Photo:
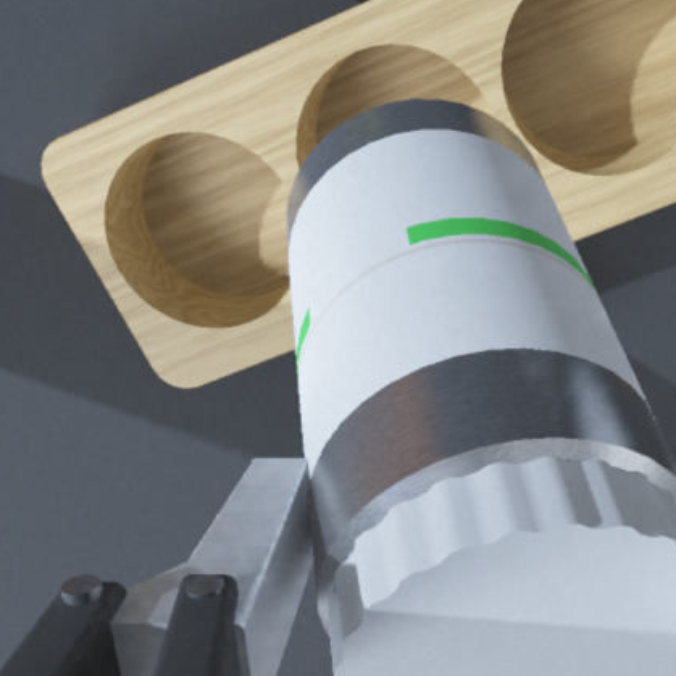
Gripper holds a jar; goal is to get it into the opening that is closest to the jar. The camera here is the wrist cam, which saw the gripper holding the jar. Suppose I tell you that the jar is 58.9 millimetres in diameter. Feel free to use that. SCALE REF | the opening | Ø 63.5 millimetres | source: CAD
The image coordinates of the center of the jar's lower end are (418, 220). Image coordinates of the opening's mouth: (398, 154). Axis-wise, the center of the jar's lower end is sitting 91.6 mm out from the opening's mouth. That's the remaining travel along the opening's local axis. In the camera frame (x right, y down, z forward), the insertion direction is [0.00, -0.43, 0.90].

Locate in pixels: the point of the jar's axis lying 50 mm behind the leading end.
(454, 357)
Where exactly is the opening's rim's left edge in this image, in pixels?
(296, 154)
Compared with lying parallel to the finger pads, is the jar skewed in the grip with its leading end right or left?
left
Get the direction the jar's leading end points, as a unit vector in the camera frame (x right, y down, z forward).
[-0.20, -0.69, 0.70]
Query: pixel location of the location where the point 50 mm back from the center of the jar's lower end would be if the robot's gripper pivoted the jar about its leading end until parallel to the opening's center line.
(397, 281)
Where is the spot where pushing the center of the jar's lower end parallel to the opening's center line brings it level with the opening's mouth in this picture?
(440, 155)
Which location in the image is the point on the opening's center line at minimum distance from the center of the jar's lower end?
(360, 218)
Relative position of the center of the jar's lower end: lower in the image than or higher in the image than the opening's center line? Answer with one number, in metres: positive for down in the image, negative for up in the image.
0.0003
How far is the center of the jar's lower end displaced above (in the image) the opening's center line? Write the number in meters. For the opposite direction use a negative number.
-0.0003
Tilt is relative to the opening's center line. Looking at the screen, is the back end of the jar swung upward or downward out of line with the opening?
downward
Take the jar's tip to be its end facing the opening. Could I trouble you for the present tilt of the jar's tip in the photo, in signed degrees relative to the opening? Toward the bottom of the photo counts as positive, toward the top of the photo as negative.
-18.5°
